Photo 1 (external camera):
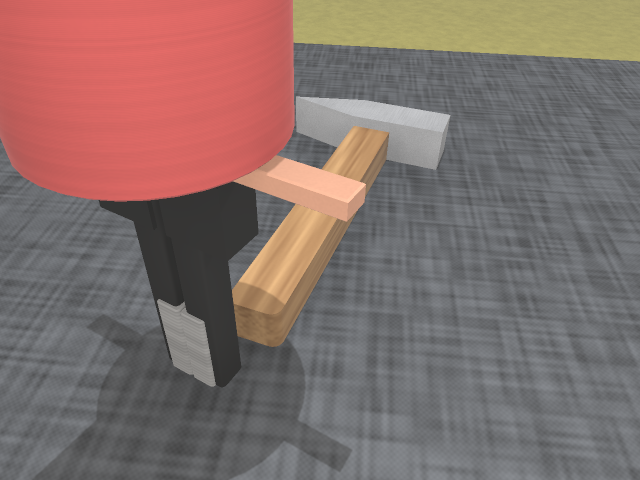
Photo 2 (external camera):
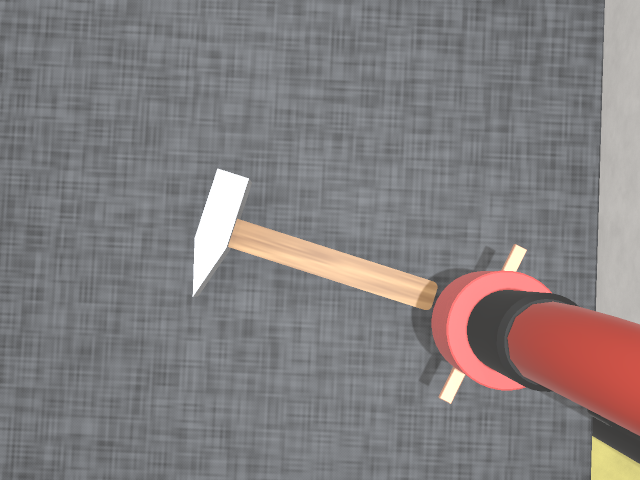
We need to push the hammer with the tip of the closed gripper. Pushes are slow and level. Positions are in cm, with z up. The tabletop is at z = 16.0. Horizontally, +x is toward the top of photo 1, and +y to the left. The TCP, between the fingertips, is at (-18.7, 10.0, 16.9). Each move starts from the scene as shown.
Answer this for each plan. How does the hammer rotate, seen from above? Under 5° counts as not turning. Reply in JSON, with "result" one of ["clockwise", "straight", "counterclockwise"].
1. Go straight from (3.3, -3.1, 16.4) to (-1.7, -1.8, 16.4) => {"result": "clockwise"}
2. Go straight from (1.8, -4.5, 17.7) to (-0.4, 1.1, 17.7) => {"result": "clockwise"}
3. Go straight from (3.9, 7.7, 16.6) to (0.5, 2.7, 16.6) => {"result": "counterclockwise"}
